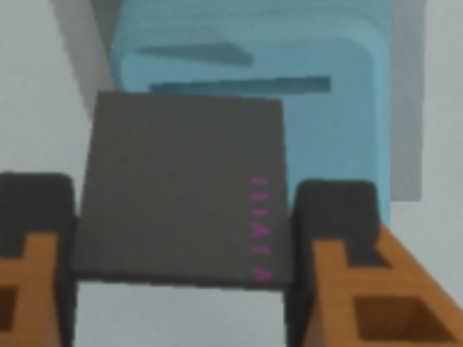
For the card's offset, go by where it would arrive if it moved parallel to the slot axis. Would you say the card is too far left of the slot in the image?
Yes
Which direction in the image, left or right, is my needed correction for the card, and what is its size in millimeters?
Right, 6.1 mm
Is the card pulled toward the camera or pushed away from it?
pulled
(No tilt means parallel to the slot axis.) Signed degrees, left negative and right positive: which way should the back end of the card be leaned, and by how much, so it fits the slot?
-4°
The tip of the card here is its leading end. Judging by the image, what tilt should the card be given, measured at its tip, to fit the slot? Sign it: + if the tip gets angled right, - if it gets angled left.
4°
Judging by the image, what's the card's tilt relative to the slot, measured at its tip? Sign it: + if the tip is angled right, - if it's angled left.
-4°
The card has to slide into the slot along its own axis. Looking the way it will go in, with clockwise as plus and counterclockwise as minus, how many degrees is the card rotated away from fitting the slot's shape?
+11°
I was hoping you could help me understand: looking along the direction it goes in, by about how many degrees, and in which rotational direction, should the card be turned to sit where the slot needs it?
11° counterclockwise
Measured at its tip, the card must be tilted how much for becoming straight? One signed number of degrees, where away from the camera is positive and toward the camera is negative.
-7°
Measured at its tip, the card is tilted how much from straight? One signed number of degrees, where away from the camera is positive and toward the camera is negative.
+7°
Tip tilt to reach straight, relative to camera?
7° toward the camera.
